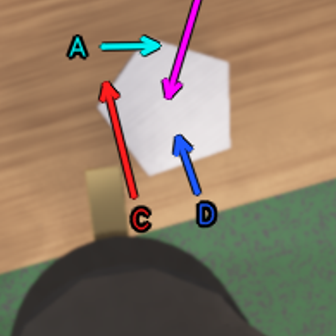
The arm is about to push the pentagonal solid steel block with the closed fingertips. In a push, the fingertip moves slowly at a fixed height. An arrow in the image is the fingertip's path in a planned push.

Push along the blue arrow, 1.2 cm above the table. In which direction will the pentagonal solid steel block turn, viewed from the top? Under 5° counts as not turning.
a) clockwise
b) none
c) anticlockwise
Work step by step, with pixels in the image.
The push goes from (197, 192) to (178, 138).
In the image, it goes mostly up.
The center of mass is at (167, 105).
The push's line passes through the center of mass.
Pushing up, through the center of mass, slides it with almost no turn.
Answer: b
